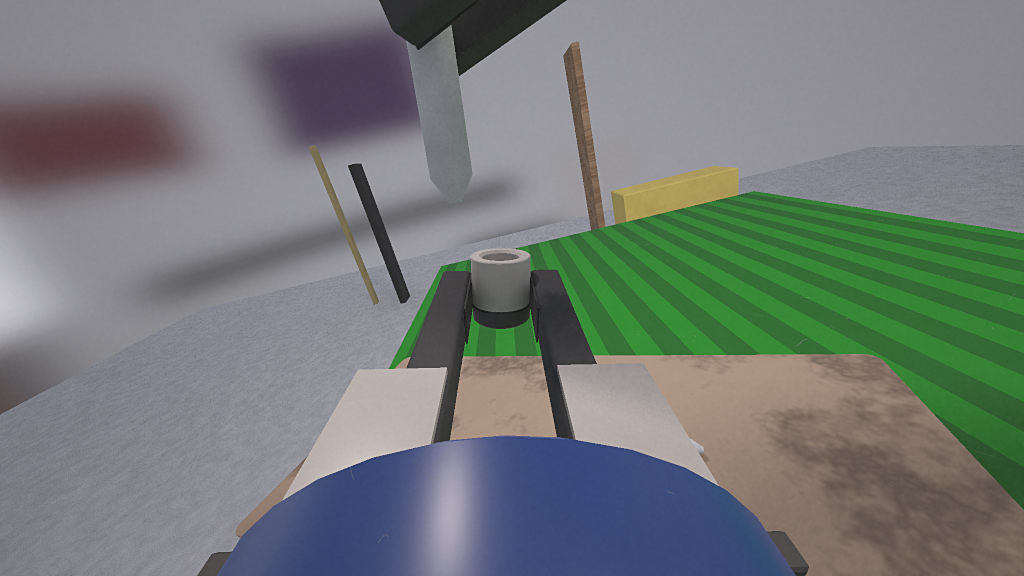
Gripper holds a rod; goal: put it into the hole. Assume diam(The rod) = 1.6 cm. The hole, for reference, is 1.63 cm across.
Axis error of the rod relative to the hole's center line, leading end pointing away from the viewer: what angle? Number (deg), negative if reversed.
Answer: -5
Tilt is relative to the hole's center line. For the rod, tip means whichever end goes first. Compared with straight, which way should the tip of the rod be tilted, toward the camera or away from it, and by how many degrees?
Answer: Away from the camera, 5°
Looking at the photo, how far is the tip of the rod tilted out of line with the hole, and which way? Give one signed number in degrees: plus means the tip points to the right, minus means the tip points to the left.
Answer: 6°
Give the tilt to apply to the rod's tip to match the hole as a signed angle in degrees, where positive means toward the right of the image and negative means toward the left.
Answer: -6°
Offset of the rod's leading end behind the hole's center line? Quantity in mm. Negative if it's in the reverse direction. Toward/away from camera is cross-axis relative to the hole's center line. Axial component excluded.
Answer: -7.1
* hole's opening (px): (500, 255)
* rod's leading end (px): (455, 202)
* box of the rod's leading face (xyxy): [449, 201, 461, 203]
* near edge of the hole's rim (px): (501, 260)
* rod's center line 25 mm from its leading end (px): (444, 133)
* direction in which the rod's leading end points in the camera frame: [0.12, 0.96, 0.27]
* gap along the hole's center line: 23.1 mm
